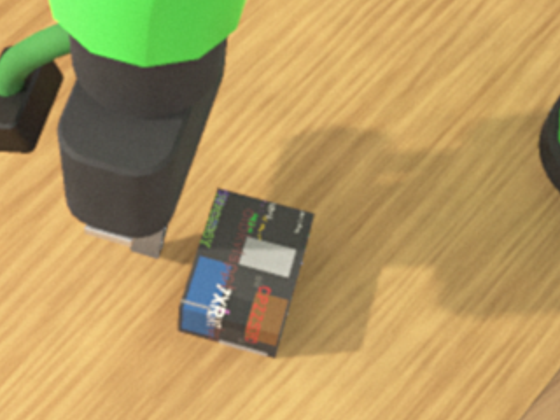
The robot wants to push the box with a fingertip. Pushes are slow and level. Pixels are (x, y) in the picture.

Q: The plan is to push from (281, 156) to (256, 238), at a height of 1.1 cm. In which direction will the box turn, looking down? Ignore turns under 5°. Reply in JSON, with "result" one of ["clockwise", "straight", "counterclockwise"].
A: {"result": "straight"}
